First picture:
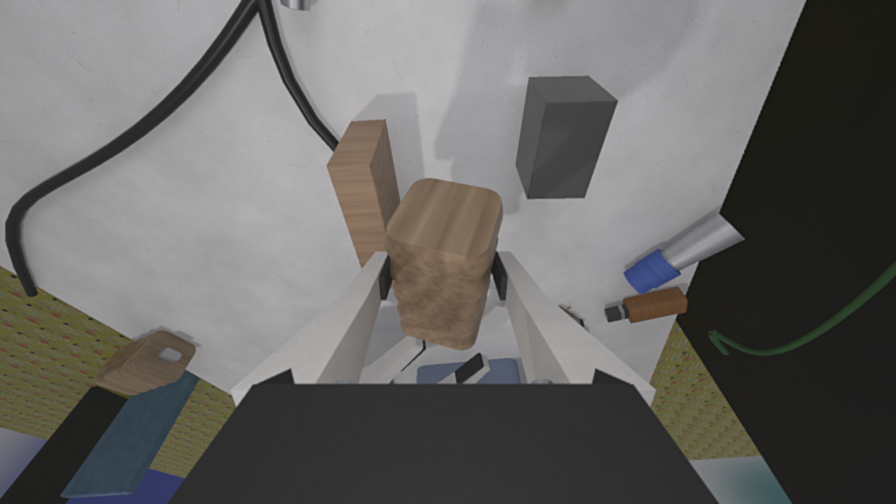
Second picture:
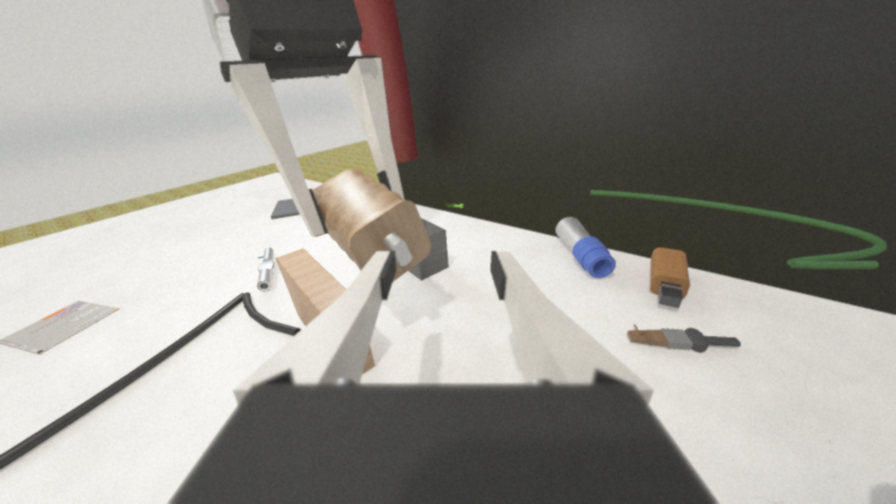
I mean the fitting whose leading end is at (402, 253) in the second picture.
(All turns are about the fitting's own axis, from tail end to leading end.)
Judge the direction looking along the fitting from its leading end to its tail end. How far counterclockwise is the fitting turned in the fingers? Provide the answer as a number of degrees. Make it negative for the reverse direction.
17

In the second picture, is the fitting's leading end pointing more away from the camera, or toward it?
Toward
